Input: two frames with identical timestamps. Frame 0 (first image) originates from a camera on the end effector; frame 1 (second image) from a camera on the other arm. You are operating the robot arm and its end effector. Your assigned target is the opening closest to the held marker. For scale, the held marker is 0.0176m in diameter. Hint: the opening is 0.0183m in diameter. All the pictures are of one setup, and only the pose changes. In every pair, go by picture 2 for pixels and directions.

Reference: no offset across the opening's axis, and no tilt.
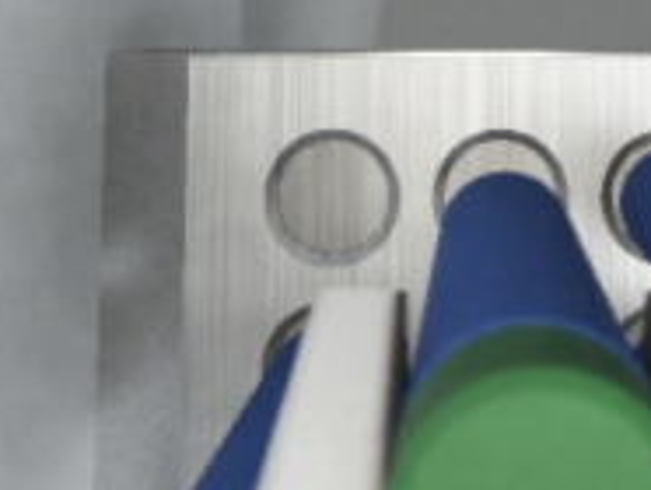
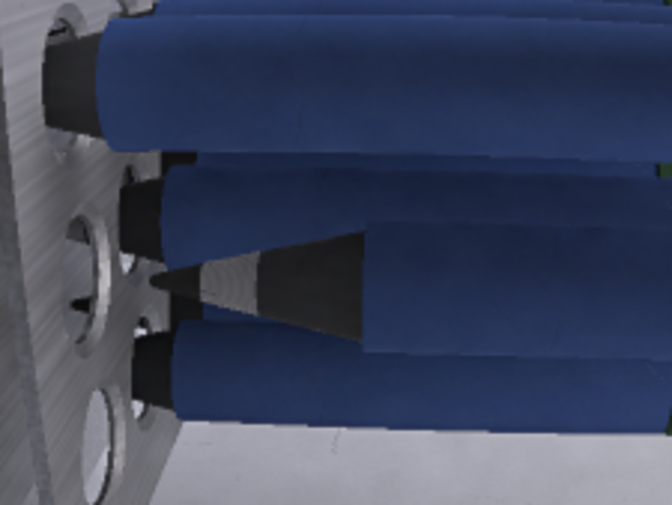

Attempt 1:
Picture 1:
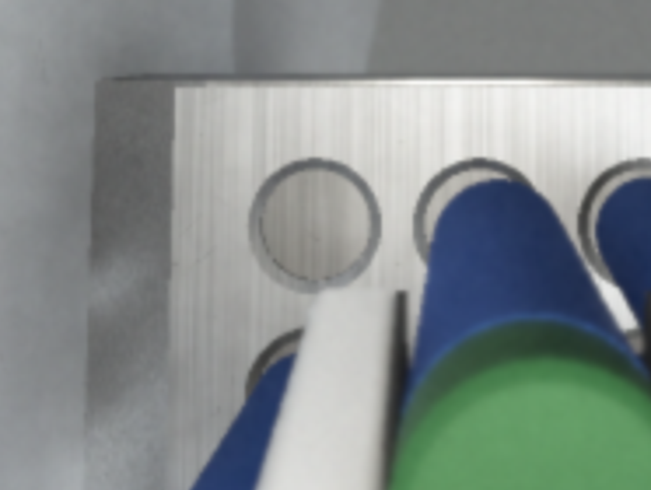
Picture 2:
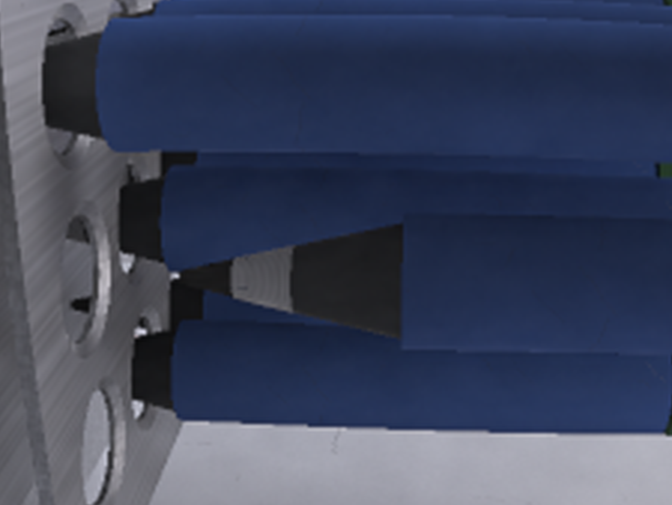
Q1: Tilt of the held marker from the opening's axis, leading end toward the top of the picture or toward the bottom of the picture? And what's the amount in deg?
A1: 0°
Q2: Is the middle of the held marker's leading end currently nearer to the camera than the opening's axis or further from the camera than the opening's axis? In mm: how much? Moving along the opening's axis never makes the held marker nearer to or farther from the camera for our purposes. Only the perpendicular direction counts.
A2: 4.2 mm nearer
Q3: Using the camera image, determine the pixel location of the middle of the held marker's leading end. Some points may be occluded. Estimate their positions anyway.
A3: (180, 276)
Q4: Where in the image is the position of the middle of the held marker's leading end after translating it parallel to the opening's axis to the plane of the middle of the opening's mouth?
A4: (78, 274)
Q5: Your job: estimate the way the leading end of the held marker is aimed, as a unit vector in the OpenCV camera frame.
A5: [-0.99, -0.02, 0.15]

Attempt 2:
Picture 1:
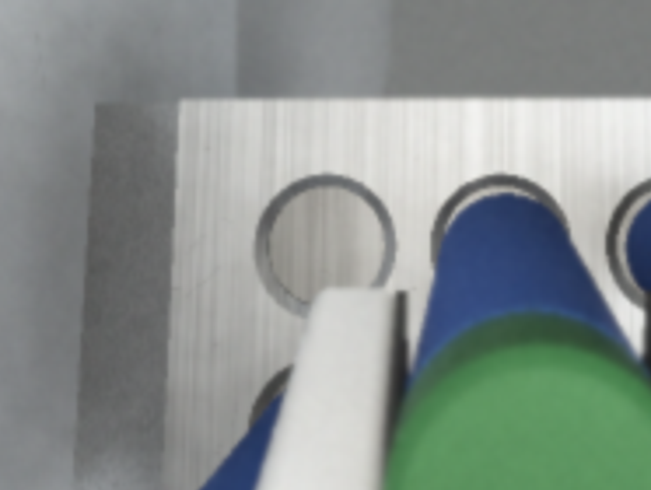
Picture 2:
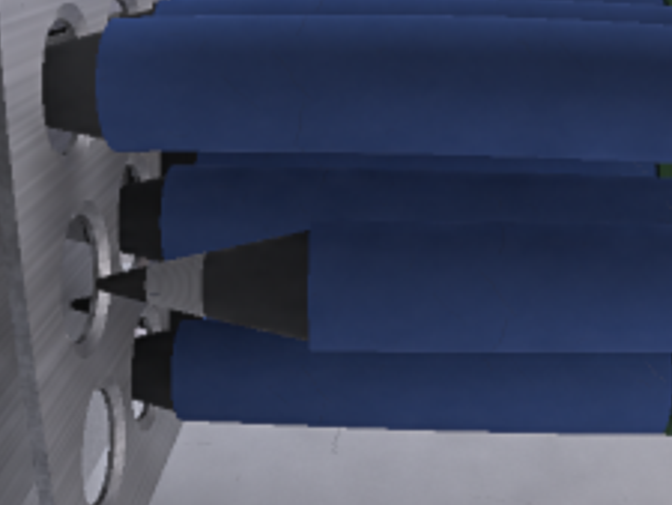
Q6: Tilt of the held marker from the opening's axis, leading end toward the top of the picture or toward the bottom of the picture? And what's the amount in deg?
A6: 1° down
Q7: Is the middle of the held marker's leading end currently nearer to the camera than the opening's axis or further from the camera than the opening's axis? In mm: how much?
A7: 2.0 mm nearer
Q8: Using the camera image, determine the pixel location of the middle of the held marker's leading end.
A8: (97, 284)
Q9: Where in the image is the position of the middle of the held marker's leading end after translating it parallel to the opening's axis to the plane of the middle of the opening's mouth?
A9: (82, 283)
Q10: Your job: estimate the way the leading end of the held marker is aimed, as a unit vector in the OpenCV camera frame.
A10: [-1.00, -0.01, 0.08]

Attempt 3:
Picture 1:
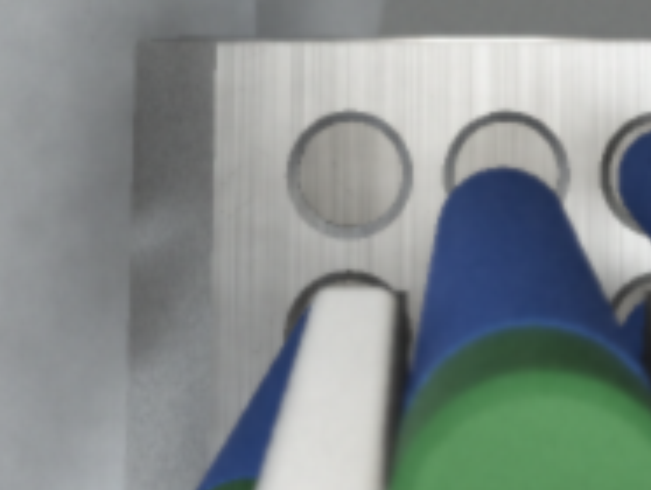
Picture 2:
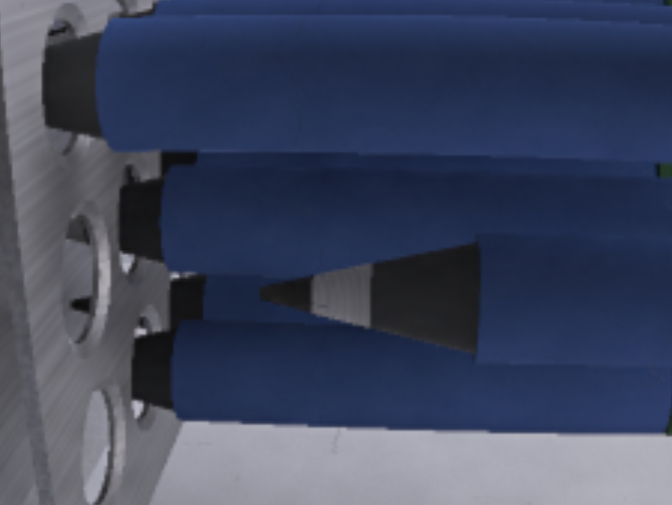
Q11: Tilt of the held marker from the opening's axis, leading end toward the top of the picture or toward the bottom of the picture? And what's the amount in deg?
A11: 0°
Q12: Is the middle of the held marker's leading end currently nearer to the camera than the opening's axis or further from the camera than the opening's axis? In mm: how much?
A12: 1.6 mm further
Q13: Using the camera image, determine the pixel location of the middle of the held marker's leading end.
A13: (260, 293)
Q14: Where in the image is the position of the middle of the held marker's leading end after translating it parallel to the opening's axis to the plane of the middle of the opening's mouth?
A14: (90, 288)
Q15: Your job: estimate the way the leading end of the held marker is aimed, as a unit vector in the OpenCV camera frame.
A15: [-0.99, -0.02, 0.13]

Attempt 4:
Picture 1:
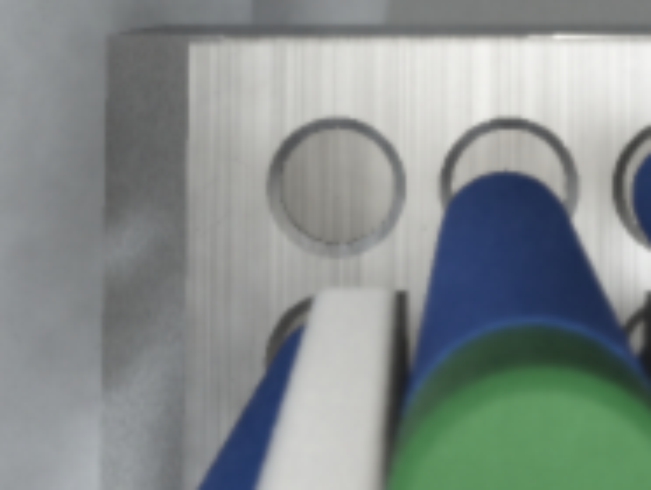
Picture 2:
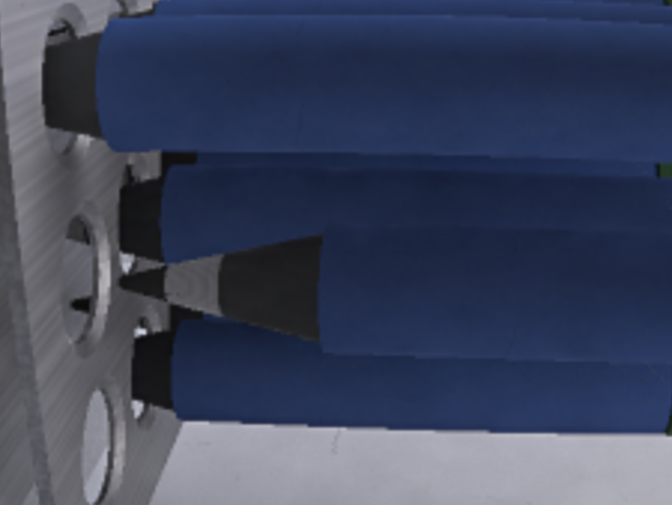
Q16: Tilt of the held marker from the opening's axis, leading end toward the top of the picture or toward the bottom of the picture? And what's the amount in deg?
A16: 0°
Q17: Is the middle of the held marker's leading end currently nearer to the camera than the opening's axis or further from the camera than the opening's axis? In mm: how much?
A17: 2.4 mm further
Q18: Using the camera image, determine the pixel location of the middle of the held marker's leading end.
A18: (120, 282)
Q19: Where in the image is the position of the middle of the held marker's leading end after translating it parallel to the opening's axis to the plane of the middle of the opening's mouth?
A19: (92, 281)
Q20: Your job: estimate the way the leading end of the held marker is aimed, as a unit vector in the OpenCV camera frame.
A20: [-0.98, -0.03, 0.18]
